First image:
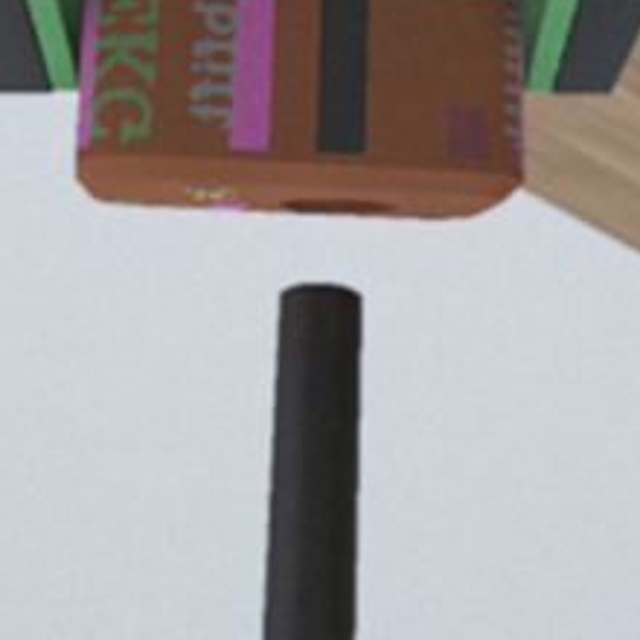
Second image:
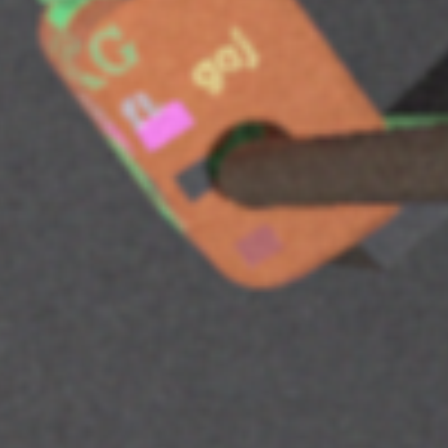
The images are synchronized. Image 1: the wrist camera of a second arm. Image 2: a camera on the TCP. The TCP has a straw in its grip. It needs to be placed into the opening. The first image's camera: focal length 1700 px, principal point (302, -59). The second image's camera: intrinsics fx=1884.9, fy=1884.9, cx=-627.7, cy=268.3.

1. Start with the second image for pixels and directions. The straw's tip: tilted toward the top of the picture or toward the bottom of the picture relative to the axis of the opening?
Down
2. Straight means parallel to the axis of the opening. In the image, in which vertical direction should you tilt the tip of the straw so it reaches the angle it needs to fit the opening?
Up
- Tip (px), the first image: (320, 298)
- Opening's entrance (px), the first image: (338, 206)
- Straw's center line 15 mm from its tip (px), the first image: (314, 485)
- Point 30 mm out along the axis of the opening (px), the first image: (327, 599)
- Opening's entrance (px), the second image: (253, 163)
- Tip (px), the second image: (253, 176)
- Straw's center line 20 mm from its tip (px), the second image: (359, 168)
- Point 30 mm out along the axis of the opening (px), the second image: (336, 223)
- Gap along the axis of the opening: 7 mm
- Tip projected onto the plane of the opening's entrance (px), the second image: (236, 163)
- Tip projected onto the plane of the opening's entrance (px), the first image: (323, 207)
